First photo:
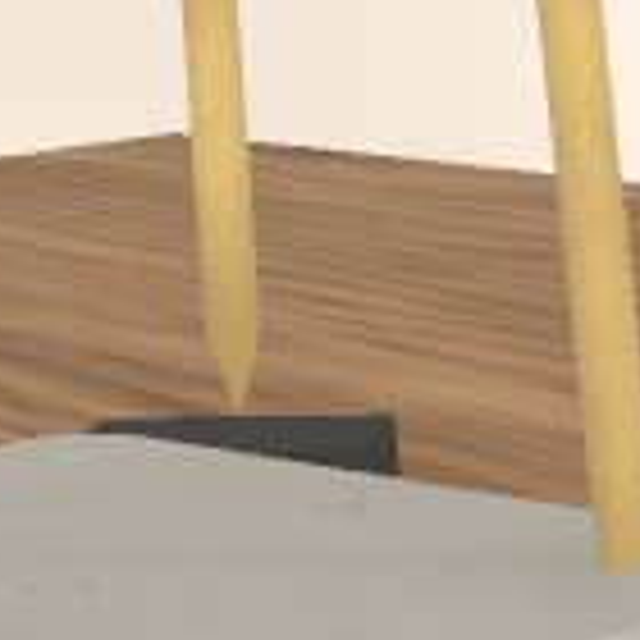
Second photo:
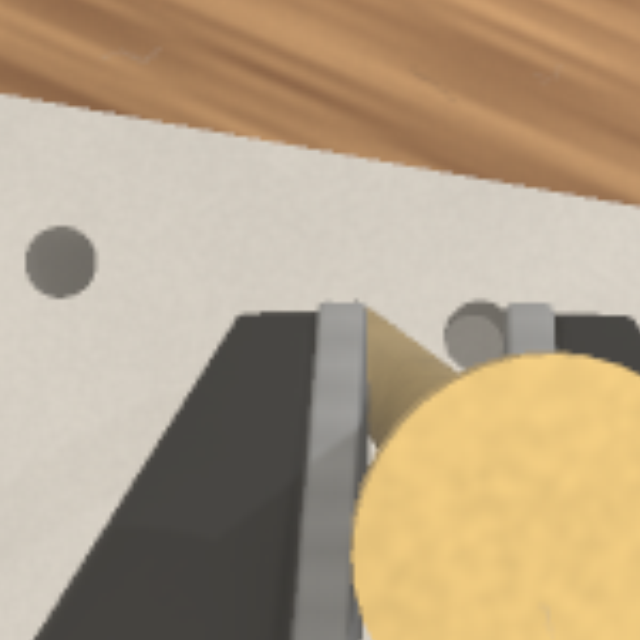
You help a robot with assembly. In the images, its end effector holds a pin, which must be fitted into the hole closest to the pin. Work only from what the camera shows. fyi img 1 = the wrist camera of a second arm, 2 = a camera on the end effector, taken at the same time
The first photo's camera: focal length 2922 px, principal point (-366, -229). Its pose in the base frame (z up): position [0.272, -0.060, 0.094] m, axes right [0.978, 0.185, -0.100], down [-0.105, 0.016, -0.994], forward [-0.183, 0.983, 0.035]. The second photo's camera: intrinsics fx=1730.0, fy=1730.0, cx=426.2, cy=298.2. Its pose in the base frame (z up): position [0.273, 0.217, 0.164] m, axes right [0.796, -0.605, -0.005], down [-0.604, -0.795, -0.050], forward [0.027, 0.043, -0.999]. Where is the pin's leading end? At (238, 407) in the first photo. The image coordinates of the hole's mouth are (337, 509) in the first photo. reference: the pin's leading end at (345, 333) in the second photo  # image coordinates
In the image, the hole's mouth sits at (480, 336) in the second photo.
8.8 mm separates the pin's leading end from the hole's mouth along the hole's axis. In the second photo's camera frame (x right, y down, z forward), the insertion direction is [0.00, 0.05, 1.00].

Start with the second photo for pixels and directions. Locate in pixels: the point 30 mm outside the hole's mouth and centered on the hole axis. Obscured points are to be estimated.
(493, 322)
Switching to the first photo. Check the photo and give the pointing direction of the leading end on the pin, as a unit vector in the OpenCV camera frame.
[0.10, 0.99, 0.13]
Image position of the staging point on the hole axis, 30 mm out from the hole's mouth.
(302, 185)
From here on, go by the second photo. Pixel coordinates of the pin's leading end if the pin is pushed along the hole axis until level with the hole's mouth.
(351, 336)
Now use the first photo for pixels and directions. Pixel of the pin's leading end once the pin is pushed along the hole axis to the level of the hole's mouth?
(248, 499)
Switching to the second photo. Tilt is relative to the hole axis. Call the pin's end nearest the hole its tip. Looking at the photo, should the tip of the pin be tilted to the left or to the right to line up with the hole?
To the right.
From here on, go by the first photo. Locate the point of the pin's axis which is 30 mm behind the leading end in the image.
(216, 101)
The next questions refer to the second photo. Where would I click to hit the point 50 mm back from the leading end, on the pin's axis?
(430, 424)
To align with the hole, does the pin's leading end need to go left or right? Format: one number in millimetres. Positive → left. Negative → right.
-10.1
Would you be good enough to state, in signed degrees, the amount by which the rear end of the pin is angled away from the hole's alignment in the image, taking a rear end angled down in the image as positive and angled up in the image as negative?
+6°
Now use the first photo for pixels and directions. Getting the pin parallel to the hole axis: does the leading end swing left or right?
Right
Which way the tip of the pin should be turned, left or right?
It should be turned to the right.
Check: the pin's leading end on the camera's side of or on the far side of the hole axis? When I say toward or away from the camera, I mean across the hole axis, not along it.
Far side
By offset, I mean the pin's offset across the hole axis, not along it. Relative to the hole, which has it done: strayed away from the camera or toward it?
away
